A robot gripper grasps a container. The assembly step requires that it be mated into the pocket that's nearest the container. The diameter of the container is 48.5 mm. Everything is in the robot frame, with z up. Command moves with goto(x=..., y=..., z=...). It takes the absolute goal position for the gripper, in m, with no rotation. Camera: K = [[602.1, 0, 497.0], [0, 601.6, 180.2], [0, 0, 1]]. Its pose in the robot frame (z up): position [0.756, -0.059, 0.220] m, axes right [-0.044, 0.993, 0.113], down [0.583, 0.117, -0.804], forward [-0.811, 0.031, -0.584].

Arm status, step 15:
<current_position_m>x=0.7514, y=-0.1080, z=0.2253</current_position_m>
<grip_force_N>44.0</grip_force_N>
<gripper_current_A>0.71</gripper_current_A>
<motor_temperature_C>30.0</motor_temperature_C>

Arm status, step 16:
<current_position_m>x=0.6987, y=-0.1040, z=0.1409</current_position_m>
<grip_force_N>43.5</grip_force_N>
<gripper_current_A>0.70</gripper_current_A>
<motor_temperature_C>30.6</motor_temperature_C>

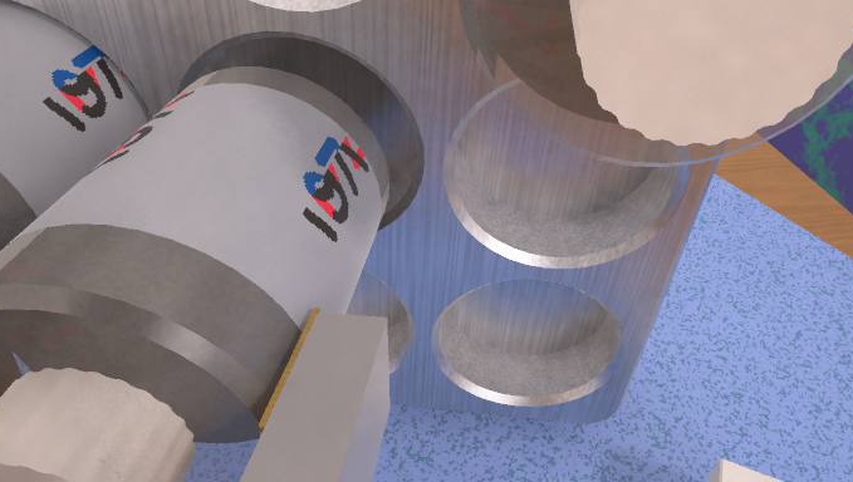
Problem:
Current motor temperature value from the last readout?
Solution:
30.6 C
